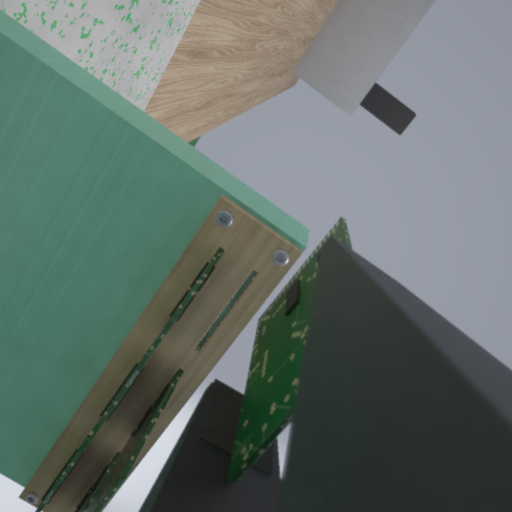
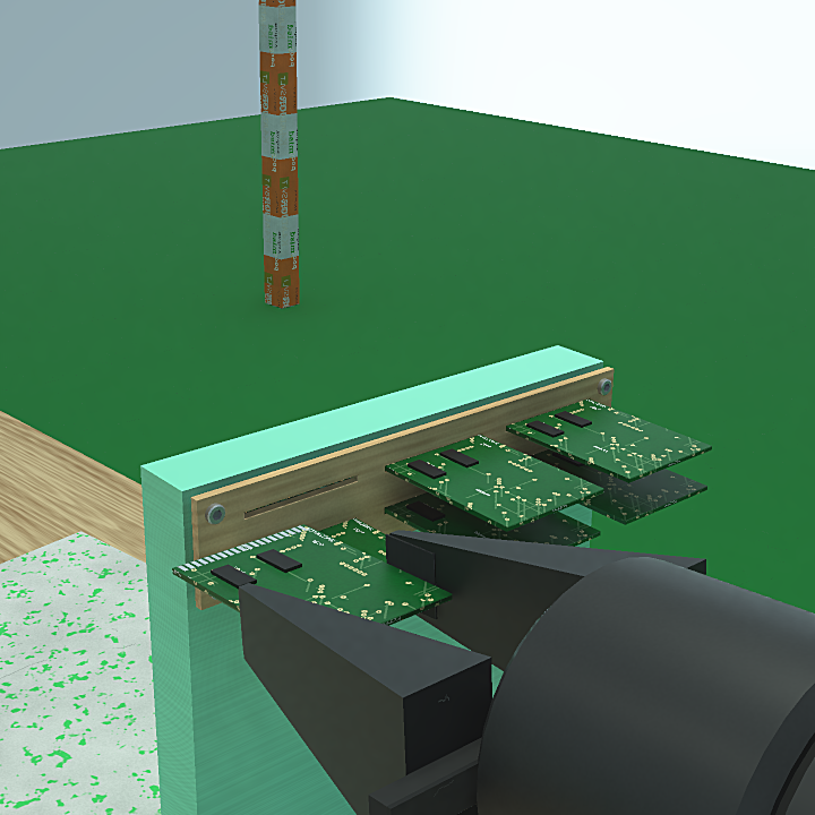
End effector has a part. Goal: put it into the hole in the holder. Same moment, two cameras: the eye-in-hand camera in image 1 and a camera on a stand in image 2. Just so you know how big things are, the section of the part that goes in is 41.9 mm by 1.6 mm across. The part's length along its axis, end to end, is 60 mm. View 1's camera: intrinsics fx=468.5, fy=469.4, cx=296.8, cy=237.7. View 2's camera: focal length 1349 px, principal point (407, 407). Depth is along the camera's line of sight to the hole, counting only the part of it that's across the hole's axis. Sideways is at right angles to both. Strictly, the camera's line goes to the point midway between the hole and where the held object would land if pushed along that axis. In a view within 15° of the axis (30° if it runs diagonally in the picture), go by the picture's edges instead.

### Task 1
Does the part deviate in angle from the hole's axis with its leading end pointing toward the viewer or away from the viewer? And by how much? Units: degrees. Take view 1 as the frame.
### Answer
1 deg toward
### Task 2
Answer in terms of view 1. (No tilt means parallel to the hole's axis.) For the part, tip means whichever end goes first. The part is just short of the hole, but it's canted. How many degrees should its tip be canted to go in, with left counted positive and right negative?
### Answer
-4°
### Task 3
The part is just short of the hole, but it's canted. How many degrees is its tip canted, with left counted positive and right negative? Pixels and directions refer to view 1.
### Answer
+4°
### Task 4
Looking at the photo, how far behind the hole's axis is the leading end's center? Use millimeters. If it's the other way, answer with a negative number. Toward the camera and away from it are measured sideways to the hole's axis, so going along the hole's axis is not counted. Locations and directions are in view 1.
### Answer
-38.6
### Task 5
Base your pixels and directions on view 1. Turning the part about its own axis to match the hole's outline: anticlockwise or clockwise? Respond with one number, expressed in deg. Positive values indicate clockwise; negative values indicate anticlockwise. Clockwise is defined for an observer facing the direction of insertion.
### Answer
-1
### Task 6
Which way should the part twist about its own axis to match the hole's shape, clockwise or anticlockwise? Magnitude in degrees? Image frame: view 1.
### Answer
1 deg anticlockwise
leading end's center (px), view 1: (300, 271)
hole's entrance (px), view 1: (224, 312)
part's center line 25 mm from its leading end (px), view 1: (298, 313)
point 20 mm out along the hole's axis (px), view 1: (211, 339)
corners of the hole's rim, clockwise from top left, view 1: (253, 270), (257, 273), (198, 351), (194, 349)
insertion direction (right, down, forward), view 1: [0.08, -0.31, 0.95]
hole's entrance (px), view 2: (302, 496)
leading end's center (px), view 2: (240, 547)
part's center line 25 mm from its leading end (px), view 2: (296, 577)
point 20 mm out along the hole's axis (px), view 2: (343, 519)
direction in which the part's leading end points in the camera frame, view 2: [-0.66, -0.22, 0.72]
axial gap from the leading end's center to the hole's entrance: 28.8 mm
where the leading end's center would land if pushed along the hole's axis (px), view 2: (181, 510)
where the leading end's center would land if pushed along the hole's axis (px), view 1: (306, 240)
